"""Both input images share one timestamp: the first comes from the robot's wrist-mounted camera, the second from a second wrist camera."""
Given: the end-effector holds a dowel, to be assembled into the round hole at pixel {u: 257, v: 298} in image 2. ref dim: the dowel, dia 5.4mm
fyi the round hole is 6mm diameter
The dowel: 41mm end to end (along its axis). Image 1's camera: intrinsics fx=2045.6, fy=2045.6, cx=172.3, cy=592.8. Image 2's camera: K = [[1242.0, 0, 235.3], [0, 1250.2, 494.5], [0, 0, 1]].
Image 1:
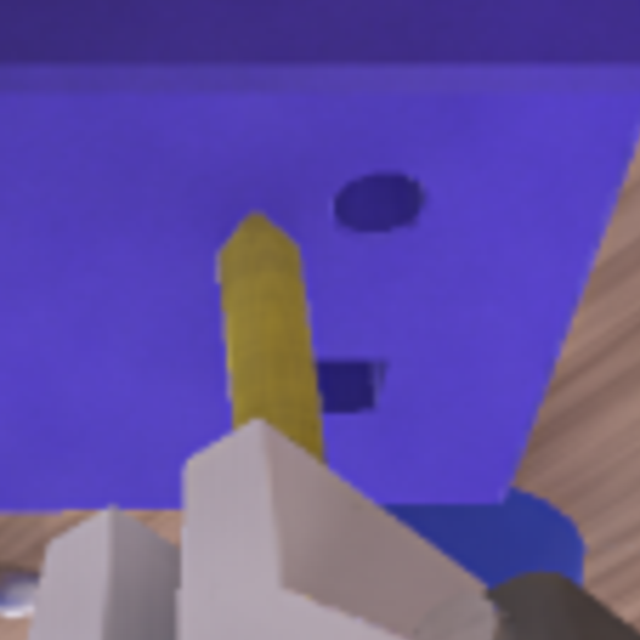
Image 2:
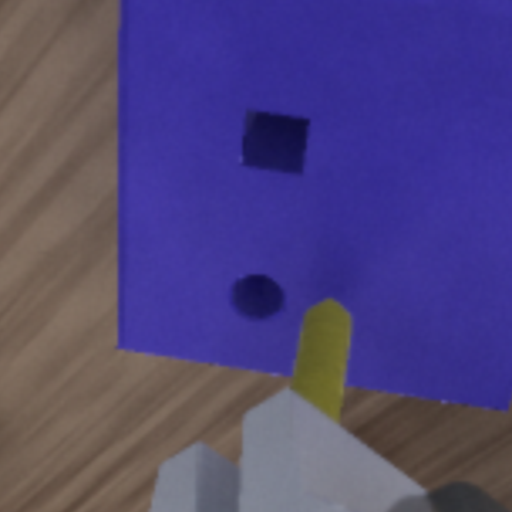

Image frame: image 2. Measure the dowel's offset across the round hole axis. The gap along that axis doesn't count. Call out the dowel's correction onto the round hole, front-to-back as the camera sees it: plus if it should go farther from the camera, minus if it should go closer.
+1.3 mm

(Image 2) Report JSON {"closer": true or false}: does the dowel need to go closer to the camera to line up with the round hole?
{"closer": false}

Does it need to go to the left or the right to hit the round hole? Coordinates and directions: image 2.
left

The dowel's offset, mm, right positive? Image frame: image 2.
8.1 mm

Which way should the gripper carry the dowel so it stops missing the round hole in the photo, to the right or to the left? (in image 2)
It should carry it to the left.
